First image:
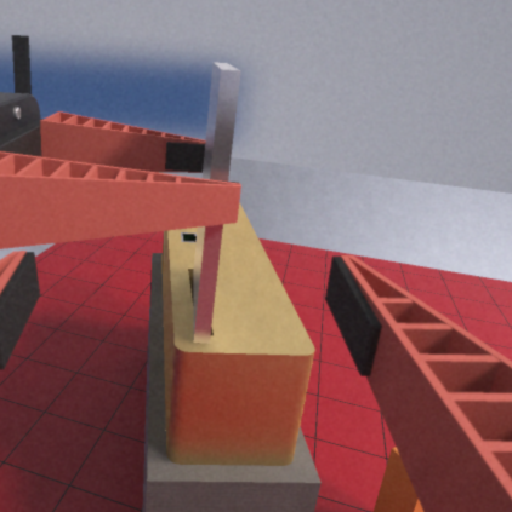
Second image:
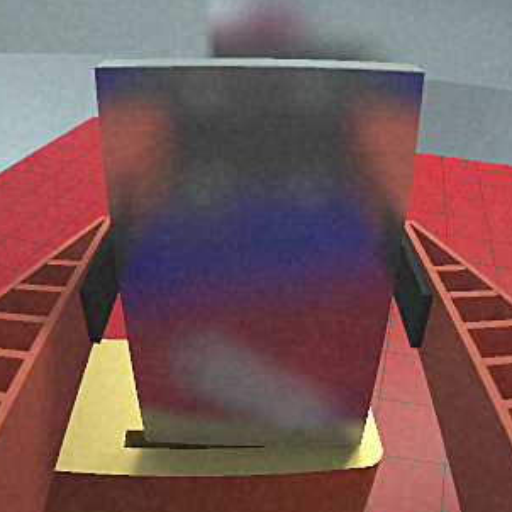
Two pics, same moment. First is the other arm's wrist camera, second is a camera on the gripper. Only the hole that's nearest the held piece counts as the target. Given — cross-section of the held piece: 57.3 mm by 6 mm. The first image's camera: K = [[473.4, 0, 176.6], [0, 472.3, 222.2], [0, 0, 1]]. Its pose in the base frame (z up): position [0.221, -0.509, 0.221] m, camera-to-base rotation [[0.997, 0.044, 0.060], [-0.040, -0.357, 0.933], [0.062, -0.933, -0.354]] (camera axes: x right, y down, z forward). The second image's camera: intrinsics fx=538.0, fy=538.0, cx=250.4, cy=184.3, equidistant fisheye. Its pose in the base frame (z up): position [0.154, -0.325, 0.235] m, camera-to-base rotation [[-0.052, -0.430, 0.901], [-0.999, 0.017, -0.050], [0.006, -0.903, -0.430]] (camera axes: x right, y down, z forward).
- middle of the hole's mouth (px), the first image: (199, 297)

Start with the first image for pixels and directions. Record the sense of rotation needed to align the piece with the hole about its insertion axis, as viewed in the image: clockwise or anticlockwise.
anticlockwise

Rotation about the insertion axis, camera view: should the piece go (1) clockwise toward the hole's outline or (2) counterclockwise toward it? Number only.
2
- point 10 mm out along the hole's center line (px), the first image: (201, 277)
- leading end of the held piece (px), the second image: (253, 437)

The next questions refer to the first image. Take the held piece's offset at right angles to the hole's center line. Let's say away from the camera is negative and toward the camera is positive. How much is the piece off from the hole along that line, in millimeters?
+5.8 mm

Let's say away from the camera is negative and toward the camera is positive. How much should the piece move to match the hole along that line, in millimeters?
-5.8 mm
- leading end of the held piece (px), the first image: (200, 304)
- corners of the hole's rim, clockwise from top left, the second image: (126, 429), (336, 424), (340, 442), (123, 447)
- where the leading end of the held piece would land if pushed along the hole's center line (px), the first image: (200, 304)
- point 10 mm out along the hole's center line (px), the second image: (231, 415)
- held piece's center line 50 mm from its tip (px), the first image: (211, 193)
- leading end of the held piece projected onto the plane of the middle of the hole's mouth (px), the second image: (253, 438)
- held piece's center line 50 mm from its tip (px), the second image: (256, 290)
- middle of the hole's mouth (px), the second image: (231, 439)

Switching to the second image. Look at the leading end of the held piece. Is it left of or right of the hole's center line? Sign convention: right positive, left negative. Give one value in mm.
5.8
